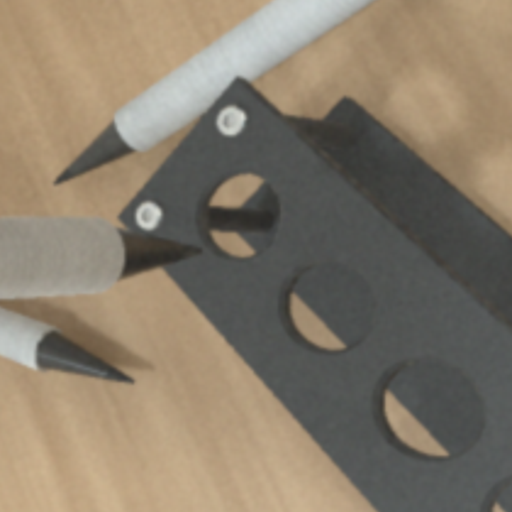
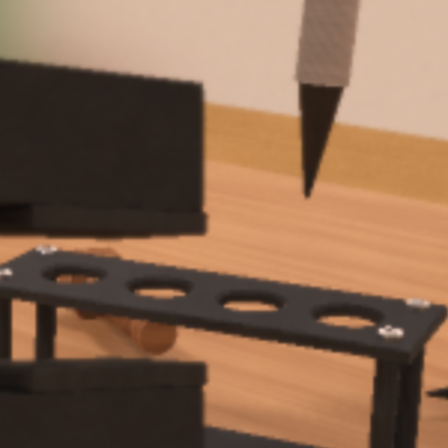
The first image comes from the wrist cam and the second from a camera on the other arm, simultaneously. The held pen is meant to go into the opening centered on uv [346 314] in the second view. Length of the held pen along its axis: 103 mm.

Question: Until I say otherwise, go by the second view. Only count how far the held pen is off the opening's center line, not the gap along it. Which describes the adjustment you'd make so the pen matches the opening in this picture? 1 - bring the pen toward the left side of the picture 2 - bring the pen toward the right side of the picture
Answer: 2
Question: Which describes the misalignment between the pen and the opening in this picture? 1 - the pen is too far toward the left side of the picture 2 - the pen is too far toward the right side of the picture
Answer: 1
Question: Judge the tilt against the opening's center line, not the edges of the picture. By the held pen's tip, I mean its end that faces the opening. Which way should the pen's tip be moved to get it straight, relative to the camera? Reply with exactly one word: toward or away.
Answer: away
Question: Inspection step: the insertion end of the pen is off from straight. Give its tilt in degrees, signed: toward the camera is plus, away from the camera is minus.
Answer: 4°
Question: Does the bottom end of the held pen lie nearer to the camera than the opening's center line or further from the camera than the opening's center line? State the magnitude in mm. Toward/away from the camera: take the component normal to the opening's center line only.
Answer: 1.9 mm further
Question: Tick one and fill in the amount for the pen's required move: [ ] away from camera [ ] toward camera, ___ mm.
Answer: Toward camera, 1.9 mm
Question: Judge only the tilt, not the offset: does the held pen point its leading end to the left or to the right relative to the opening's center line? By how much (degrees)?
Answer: 4 deg left
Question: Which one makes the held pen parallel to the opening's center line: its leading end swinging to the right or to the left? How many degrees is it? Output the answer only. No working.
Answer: 4 deg right
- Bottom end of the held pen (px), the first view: x=199, y=250
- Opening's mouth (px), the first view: x=237, y=215
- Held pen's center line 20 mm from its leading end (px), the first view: x=109, y=254
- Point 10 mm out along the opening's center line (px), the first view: x=204, y=213
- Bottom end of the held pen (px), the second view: x=306, y=197
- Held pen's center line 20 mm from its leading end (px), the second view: x=319, y=100
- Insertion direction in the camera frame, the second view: [-0.02, 0.96, 0.30]
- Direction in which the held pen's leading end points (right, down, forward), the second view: [-0.09, 0.97, 0.23]
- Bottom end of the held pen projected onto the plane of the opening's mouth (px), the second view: x=299, y=308
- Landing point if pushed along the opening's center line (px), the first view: x=281, y=252
